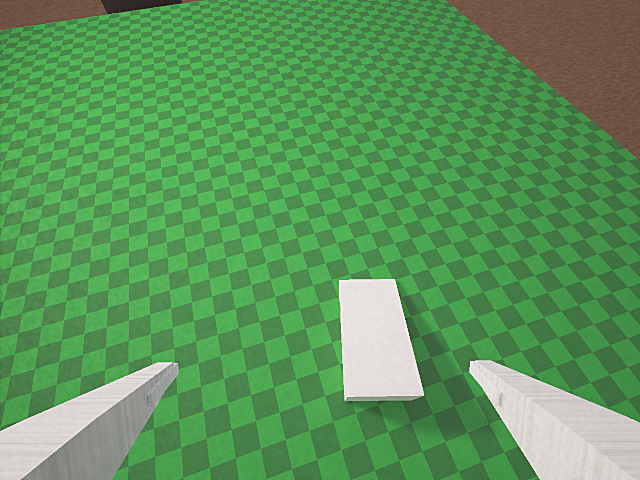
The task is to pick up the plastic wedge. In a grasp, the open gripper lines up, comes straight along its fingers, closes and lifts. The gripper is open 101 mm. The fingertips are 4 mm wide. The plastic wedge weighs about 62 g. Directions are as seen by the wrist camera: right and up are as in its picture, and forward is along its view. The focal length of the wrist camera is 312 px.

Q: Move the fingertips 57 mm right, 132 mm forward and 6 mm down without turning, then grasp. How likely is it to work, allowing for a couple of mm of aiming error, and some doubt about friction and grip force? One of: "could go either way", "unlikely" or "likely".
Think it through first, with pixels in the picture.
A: Open fingertips: [330, 305] and [461, 304]
Their height above the table: 7 mm
Way in: clear.
The fingers overlap it by 10 mm from their tips.
Width at the pads: 48 mm
Once gripped, the pads press on it about 15° from head-on.
Weight: about 62 g
Center of mass: [375, 348]
The pads can hold that.
Answer: likely
